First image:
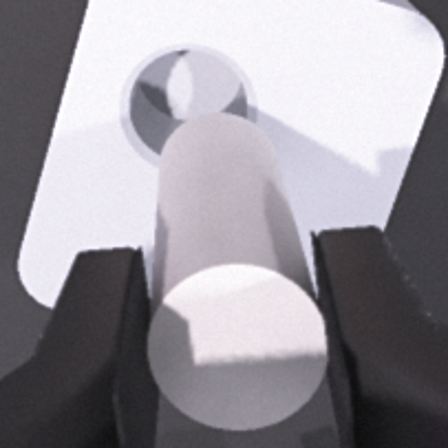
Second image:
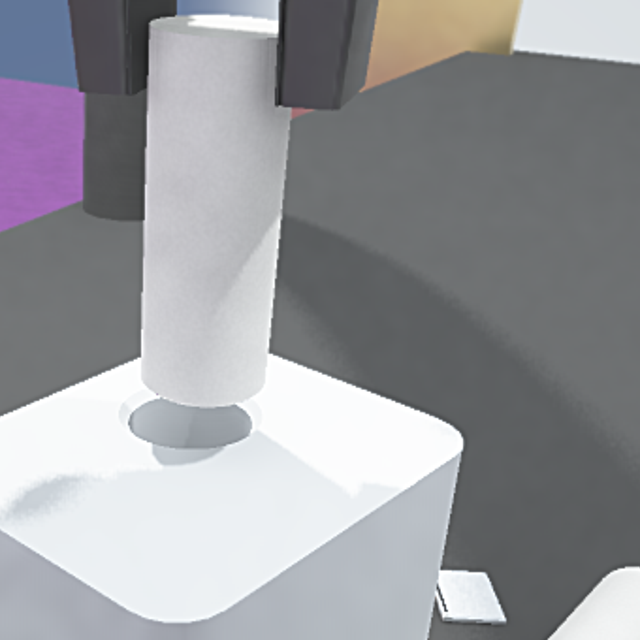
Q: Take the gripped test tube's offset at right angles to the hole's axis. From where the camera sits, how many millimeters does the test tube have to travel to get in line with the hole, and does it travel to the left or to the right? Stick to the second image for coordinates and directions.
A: 2.2 mm, to the left
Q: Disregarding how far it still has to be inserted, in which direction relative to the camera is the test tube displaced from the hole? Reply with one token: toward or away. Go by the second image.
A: toward
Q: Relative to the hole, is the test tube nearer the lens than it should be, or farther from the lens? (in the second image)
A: Nearer
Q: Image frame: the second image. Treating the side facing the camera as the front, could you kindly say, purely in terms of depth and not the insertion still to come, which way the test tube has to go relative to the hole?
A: Toward the back
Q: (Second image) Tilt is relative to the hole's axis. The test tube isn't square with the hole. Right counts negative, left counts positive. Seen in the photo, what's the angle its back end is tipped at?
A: -1.7°
